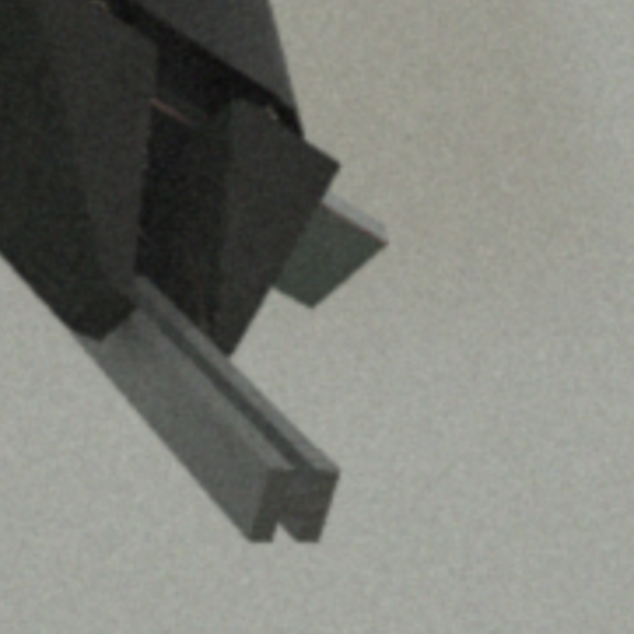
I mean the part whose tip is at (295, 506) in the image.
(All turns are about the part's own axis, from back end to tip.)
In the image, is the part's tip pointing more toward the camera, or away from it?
Toward
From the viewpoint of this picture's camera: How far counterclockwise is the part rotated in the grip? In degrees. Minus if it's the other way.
19
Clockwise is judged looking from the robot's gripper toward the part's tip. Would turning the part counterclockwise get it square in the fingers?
Yes
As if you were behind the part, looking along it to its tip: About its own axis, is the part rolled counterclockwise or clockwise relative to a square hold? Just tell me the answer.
Clockwise
